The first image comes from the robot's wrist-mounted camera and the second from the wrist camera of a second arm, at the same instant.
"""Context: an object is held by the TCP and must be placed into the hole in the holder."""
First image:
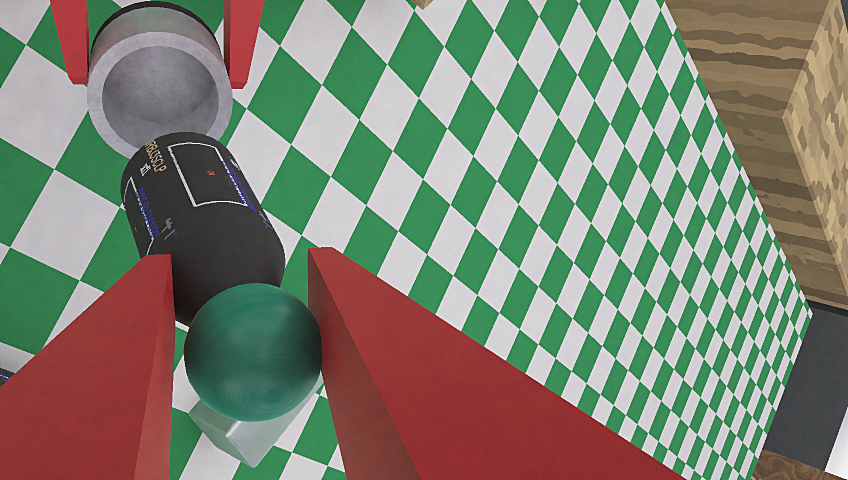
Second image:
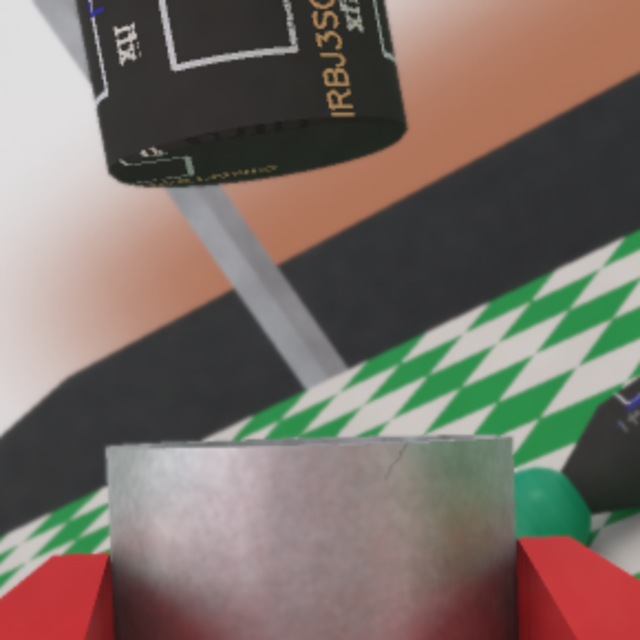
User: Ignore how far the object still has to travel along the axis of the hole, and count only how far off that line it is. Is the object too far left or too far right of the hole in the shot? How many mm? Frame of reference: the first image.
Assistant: Right, 2 mm

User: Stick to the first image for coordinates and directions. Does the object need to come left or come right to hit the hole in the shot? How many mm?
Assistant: Left, 2 mm

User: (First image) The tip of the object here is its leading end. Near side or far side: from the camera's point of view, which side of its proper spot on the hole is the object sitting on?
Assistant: Far side

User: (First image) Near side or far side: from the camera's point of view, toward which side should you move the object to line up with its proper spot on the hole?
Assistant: Near side

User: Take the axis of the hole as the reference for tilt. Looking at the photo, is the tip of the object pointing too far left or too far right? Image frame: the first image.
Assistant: It's pointing too far left.

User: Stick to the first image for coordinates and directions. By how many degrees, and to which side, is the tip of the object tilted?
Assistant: 8° to the left

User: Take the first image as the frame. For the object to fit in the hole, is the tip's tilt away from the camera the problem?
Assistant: No

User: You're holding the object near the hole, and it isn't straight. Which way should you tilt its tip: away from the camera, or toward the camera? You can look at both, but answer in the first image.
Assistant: away
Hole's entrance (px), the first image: [161, 101]
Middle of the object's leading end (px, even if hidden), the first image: [181, 184]
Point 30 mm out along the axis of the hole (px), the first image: [166, 152]
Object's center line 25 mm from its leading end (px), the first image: [207, 244]
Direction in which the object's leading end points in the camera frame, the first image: [-0.40, -0.51, 0.76]
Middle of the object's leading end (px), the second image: [261, 157]
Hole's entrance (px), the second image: [312, 441]
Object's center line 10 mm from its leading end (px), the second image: [239, 39]
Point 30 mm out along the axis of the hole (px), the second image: [299, 65]
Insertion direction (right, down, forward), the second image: [0.02, 1.00, 0.07]
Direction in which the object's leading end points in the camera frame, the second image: [0.17, 0.98, 0.05]
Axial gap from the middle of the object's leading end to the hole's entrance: 24 mm
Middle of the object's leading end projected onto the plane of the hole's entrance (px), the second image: [271, 440]
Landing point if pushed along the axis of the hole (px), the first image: [175, 141]
